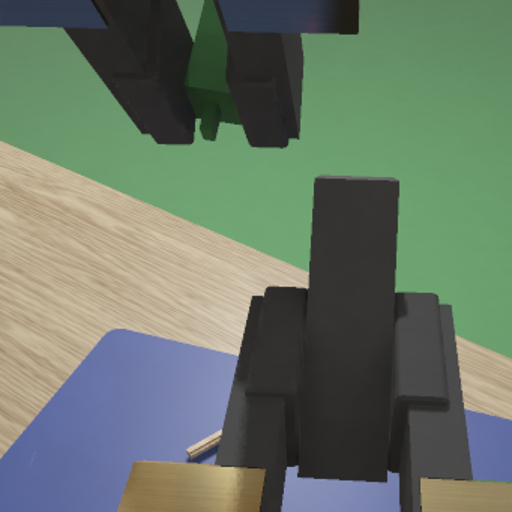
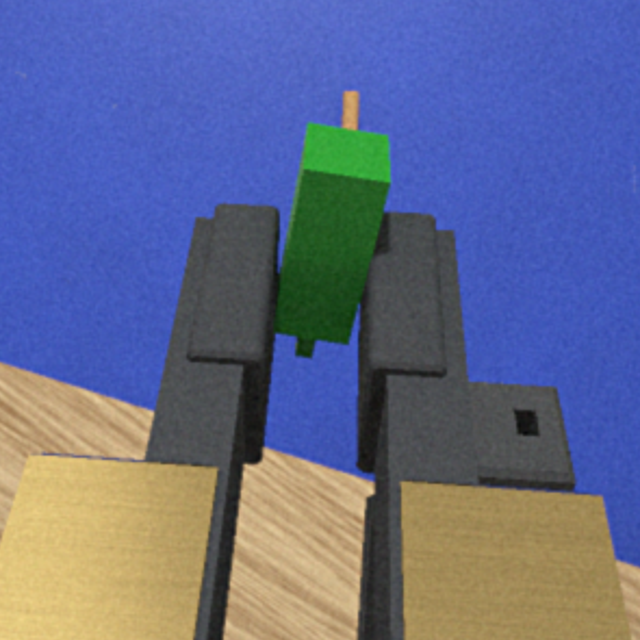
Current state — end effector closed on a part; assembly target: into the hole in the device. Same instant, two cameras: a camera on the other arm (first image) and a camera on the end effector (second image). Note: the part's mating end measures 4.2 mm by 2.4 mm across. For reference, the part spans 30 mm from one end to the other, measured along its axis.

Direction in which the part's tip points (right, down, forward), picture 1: [-0.19, 0.97, -0.17]
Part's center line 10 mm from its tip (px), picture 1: (218, 89)
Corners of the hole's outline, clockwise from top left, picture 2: (514, 408), (535, 410), (540, 436), (518, 434)
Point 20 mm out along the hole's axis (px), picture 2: (558, 315)
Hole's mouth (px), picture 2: (526, 422)

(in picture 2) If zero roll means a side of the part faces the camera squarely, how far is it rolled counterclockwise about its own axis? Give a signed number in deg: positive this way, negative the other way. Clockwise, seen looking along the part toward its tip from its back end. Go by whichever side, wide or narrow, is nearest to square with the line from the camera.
6
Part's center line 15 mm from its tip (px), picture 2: (324, 257)
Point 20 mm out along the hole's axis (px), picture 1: (371, 93)
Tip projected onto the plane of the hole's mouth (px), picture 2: (301, 403)

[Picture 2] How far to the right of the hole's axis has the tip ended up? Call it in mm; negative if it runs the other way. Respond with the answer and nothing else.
-31.1

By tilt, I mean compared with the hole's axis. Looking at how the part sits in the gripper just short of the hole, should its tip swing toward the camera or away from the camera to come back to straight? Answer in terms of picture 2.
Its tip should swing 5° away from the camera.
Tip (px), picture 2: (303, 347)
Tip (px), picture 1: (207, 135)
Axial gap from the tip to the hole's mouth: 10.9 mm
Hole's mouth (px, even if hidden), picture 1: (366, 194)
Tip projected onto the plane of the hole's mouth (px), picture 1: (203, 189)

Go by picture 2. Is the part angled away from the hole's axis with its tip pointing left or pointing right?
Left

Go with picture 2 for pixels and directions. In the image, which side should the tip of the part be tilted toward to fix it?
Right

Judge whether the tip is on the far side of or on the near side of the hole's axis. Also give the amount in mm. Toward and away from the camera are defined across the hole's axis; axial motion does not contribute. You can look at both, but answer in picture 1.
4.3 mm to the far side

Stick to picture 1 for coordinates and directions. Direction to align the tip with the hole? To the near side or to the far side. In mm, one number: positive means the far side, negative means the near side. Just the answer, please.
-4.3
